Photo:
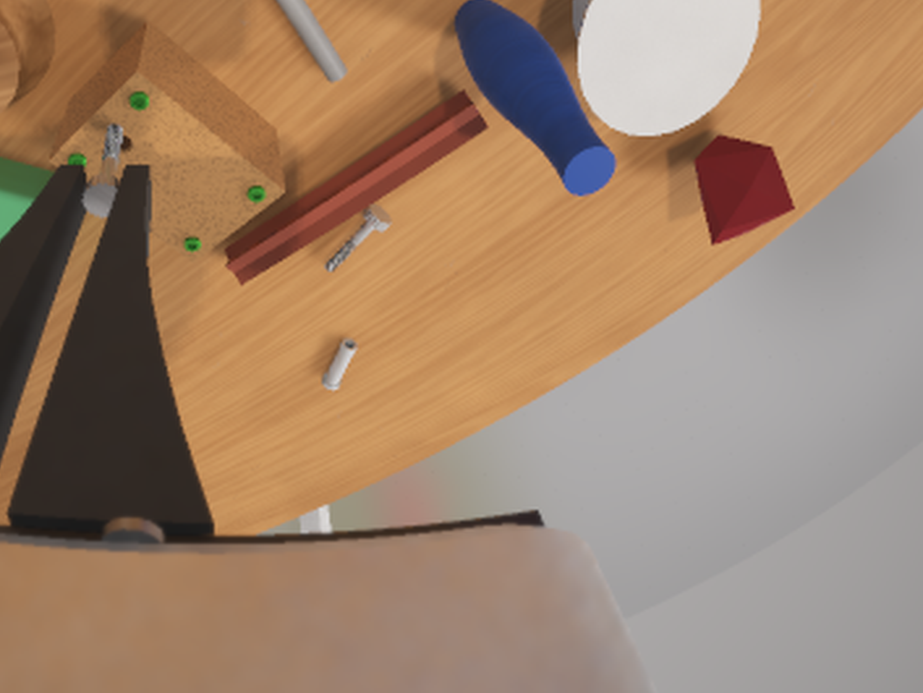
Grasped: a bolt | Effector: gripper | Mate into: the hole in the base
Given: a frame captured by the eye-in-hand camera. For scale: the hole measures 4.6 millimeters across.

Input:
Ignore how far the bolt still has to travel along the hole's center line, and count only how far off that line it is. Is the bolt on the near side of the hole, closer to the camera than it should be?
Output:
Yes

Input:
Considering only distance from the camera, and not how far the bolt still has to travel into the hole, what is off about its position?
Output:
It is too close to the camera

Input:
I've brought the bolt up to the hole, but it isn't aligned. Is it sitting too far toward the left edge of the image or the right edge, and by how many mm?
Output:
The left edge, 2.3 mm

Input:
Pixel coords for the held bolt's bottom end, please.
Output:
(115, 129)

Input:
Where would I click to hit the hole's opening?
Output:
(121, 144)

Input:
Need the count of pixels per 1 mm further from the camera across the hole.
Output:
3.3

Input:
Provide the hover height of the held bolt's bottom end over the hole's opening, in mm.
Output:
0.2 mm

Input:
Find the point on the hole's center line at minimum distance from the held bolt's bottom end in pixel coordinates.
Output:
(121, 144)

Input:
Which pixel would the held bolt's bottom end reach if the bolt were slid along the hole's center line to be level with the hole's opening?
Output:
(115, 129)

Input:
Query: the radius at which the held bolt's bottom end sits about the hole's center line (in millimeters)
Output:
4.6 mm
